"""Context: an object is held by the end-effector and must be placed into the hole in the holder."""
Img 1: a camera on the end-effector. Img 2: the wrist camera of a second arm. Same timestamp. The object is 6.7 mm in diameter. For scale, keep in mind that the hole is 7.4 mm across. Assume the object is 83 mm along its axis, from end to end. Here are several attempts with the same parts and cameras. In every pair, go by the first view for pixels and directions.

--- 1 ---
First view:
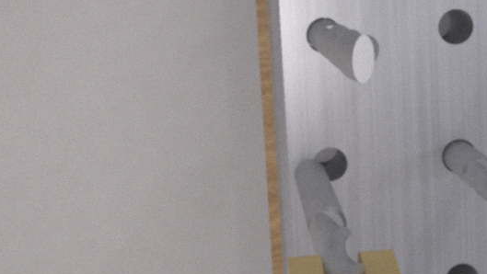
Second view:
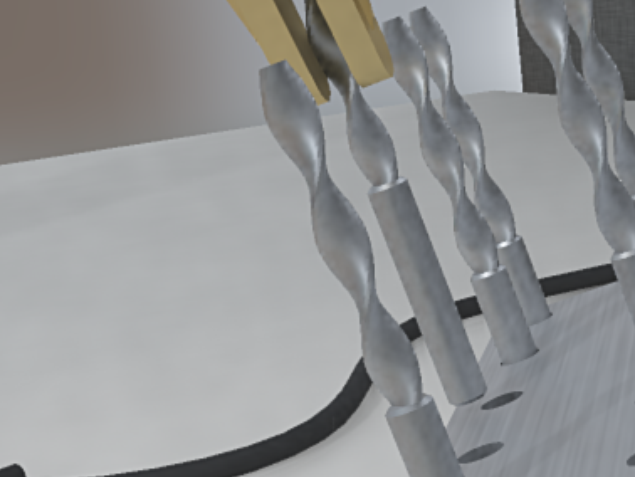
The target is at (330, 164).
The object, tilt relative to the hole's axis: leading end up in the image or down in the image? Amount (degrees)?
2° up

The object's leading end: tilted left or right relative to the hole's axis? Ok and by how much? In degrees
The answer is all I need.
1° left

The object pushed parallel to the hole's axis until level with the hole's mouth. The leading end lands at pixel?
(309, 171)

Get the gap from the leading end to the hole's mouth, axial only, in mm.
2

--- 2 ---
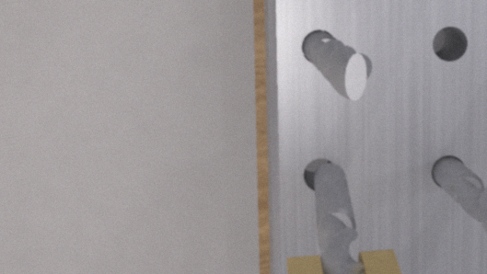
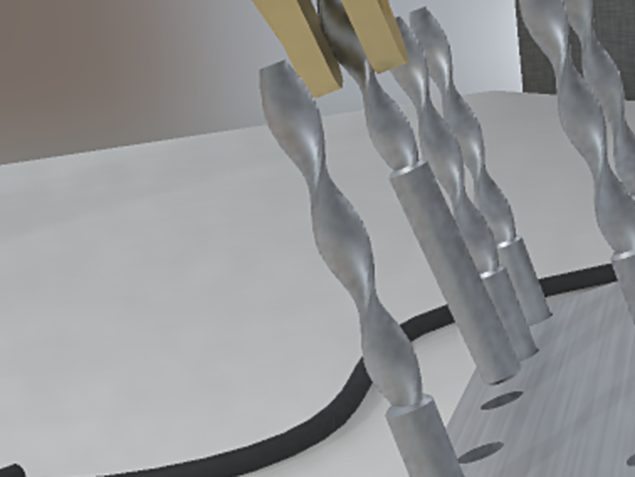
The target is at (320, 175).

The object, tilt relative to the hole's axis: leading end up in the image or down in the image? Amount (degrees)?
1° up

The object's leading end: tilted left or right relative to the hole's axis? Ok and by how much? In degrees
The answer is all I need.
4° right

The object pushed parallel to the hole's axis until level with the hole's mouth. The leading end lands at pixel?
(328, 174)

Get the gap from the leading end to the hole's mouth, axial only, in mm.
3

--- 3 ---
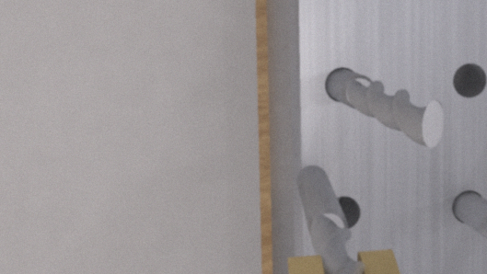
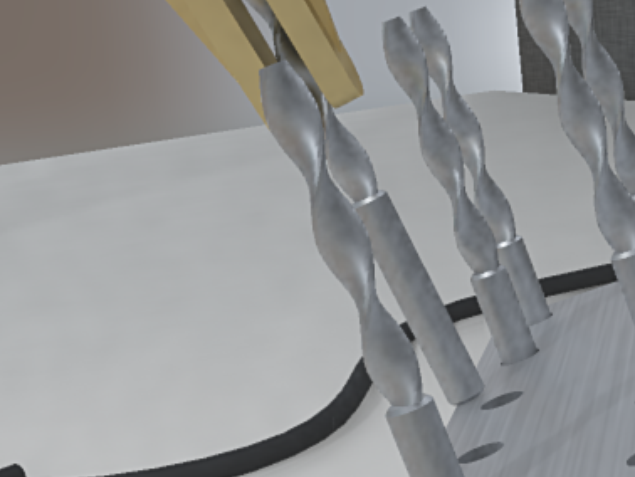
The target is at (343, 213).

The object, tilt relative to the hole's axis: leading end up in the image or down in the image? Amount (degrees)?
1° up

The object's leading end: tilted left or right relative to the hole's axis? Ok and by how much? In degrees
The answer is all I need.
5° right

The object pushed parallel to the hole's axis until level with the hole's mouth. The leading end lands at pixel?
(311, 179)

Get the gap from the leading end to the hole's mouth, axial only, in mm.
0

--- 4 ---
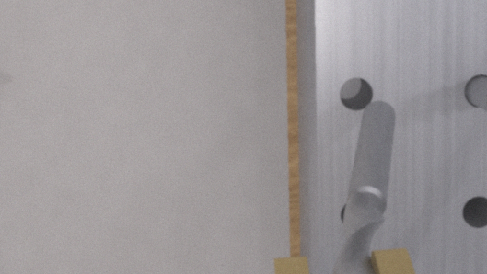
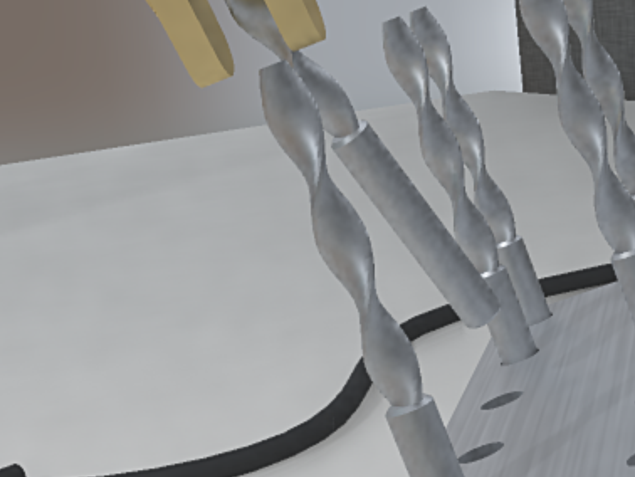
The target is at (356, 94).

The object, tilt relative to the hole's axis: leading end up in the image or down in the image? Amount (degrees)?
16° up

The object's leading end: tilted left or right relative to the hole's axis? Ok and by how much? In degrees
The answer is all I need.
11° right

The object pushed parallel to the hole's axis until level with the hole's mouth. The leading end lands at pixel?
(369, 105)

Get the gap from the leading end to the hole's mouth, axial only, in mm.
14
